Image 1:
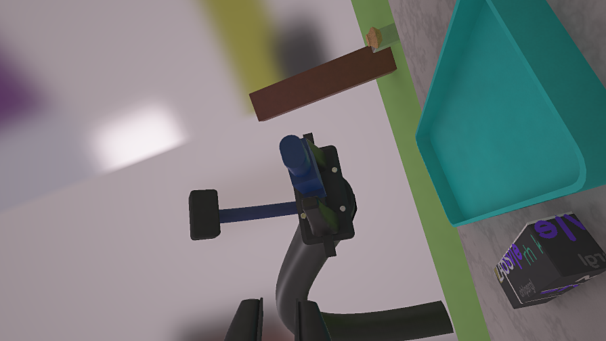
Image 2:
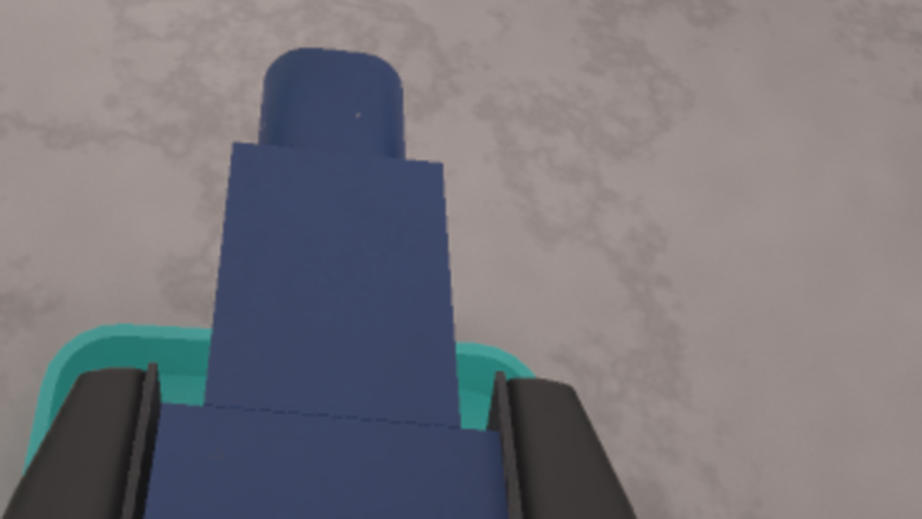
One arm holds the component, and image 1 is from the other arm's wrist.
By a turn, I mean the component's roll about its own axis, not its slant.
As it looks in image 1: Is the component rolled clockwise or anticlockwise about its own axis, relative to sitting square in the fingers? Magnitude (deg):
anticlockwise, 6°

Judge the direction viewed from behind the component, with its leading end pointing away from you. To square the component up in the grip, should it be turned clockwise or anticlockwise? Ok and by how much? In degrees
anticlockwise, 6°

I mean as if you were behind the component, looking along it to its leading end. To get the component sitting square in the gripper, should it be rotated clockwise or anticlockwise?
anticlockwise

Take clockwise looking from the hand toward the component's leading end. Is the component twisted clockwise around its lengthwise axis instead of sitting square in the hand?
yes
